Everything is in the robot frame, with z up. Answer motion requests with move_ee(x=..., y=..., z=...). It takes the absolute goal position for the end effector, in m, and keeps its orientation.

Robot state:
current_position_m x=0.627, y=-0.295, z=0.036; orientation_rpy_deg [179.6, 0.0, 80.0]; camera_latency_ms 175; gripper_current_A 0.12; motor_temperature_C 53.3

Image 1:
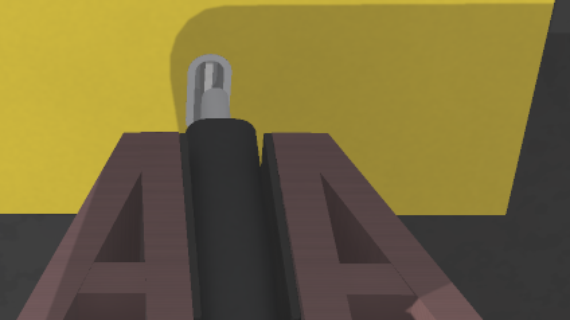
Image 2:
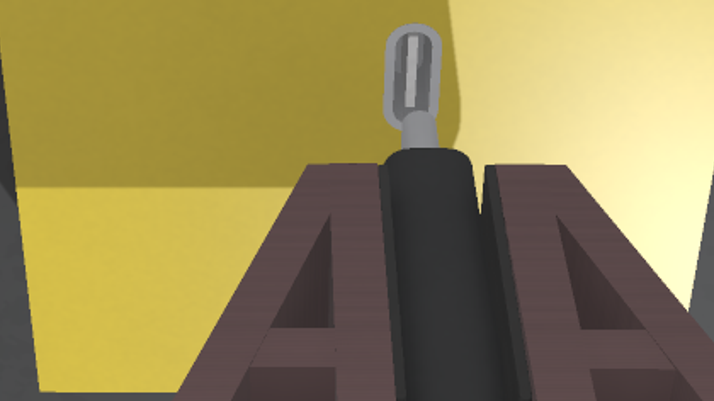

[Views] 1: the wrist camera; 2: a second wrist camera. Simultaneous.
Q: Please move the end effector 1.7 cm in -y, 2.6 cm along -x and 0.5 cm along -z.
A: move_ee(x=0.601, y=-0.312, z=0.031)
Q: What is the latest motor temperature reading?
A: 53.3 C
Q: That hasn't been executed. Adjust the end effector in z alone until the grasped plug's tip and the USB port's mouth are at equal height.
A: move_ee(x=0.627, y=-0.295, z=0.029)
